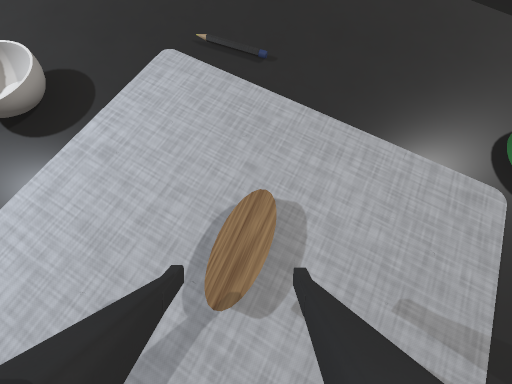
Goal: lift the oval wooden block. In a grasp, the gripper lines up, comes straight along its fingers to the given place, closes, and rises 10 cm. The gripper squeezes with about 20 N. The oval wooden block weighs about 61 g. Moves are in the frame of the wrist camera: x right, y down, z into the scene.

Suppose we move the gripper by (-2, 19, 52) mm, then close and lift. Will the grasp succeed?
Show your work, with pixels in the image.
Open fingertips: (203, 269) and (280, 271)
Their height above the table: 7 mm
Way in: clear.
The fingers overlap it by 20 mm from their tips.
Width at the pads: 48 mm
Once gripped, the pads press on it about 10° from head-on.
Weight: about 61 g
Center of mass: (243, 244)
The pads can hold that.
Answer: Yes

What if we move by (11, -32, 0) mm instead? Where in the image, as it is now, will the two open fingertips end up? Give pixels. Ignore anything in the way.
(200, 226) and (309, 228)

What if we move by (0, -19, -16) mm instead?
(173, 254) and (298, 257)

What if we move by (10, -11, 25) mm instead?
(208, 247) and (299, 249)

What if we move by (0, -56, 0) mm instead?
(184, 191) and (292, 193)

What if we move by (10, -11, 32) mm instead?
(210, 244) and (296, 246)

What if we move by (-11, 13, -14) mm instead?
(156, 305) and (279, 307)

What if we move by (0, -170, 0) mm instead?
(184, 23) and (292, 26)

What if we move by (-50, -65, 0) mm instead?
(110, 177) and (219, 180)
